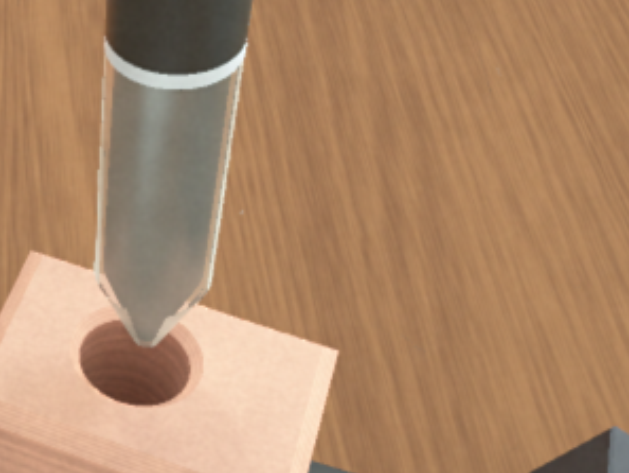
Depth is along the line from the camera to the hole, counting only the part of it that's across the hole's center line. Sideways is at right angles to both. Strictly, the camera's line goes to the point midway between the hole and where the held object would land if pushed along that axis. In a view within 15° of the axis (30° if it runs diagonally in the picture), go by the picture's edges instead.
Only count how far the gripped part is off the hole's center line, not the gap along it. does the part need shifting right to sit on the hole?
no
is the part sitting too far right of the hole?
yes
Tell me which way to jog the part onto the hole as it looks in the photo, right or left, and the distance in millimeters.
Left, 0.6 millimeters
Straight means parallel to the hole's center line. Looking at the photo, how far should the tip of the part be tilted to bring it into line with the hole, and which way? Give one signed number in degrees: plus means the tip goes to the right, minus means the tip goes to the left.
-6°
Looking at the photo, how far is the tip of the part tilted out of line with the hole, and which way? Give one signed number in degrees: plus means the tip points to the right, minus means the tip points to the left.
6°
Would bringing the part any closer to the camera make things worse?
Yes
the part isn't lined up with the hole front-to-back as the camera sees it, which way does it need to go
back, away from the camera
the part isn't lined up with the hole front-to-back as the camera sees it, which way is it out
forward, toward the camera
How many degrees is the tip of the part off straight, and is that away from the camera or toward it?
3°, away from the camera
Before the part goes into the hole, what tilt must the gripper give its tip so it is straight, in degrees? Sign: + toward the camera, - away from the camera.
+3°
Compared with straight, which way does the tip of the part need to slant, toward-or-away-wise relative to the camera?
Toward the camera
